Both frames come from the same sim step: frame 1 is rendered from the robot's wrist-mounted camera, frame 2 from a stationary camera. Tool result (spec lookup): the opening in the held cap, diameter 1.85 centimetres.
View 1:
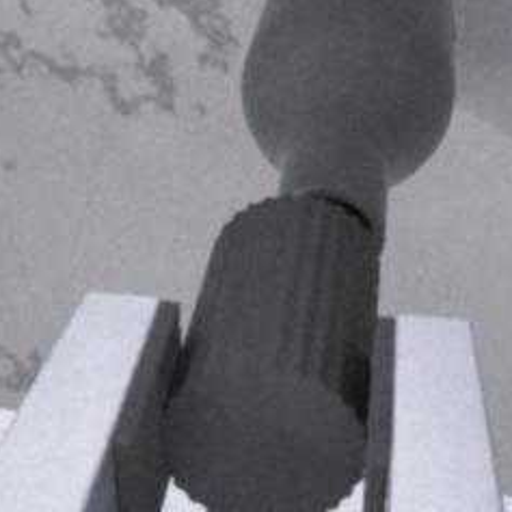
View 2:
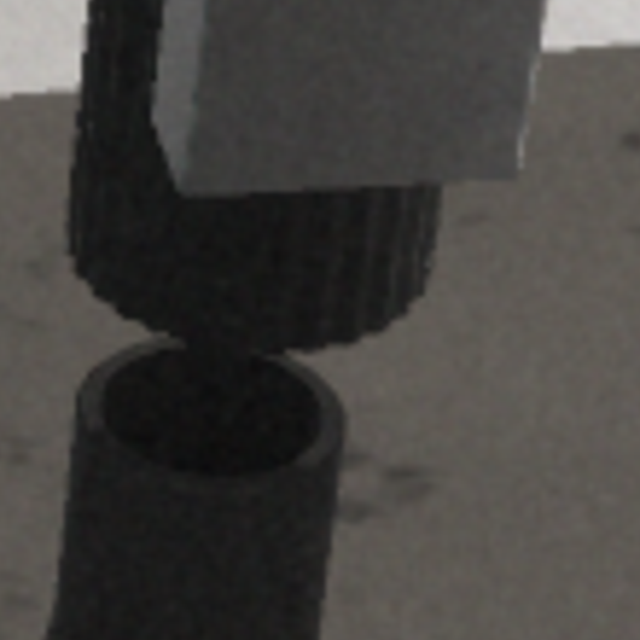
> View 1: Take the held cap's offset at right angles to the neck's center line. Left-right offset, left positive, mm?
3.6 mm
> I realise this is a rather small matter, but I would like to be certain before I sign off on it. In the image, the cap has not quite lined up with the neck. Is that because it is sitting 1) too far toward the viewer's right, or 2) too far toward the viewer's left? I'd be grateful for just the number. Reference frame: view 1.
2
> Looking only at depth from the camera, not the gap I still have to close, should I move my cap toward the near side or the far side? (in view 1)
Toward the far side.
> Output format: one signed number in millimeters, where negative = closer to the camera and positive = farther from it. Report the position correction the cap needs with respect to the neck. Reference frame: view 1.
1.7
